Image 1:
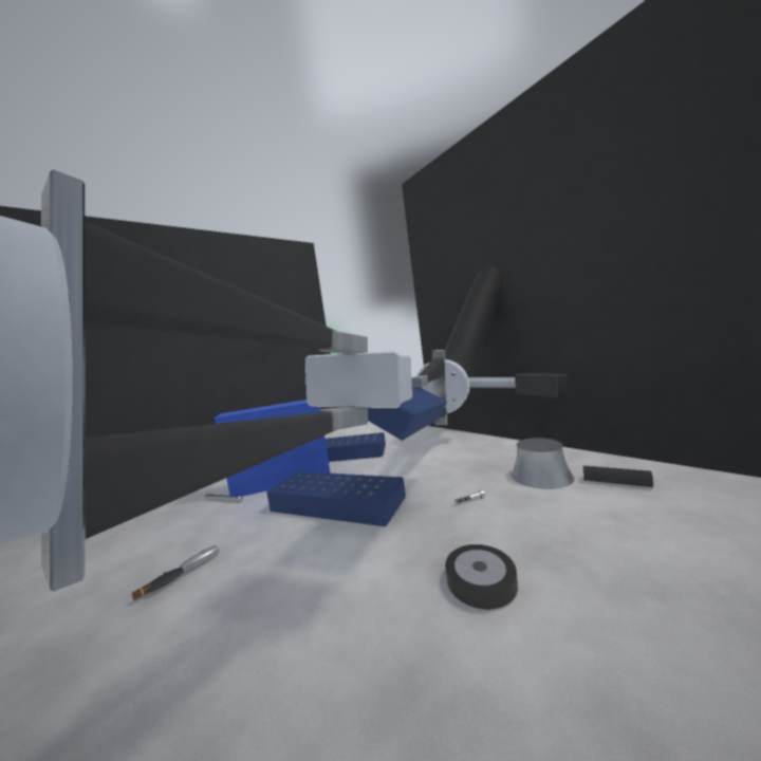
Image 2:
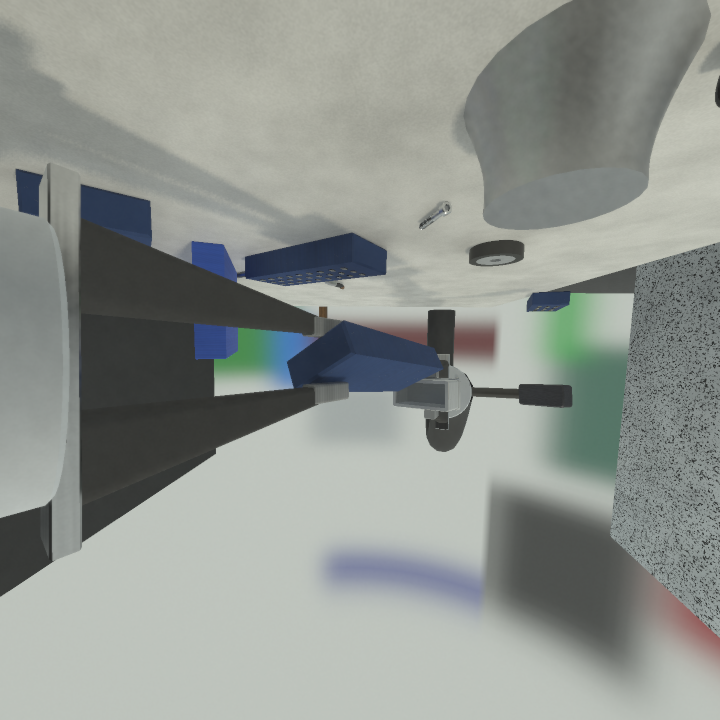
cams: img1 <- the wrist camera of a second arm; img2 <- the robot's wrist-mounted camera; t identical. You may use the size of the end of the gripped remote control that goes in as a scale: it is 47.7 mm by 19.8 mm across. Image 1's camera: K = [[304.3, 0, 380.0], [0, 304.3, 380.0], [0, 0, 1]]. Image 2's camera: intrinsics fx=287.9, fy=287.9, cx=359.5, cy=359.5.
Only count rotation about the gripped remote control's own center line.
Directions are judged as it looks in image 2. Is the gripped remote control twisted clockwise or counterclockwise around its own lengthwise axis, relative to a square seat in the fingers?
counterclockwise
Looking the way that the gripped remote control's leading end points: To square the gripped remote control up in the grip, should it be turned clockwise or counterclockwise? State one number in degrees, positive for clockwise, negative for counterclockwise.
27
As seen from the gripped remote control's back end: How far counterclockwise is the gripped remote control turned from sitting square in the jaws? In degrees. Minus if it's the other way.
27
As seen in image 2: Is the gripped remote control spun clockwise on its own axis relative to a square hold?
no
